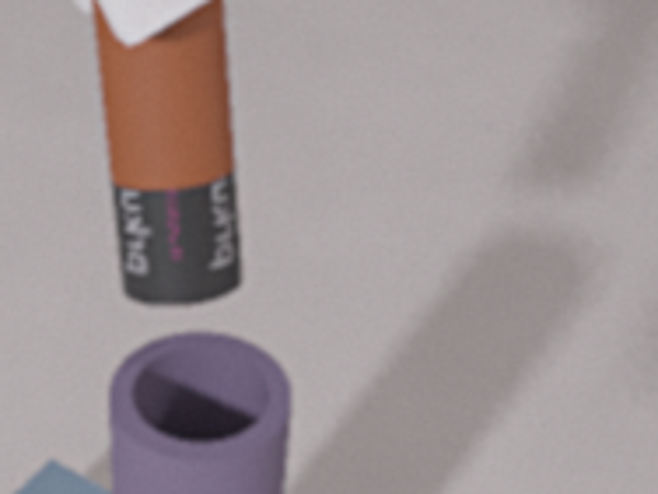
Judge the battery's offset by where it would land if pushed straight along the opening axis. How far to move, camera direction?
11.2 mm toward the camera.

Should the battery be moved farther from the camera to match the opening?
No

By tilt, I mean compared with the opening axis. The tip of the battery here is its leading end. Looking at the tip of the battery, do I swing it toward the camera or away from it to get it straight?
Away

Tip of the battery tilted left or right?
Right

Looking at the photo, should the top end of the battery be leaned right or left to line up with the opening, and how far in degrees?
Right, 5°

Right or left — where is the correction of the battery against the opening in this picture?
Right

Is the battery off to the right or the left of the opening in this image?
The left

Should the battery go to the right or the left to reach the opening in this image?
The right
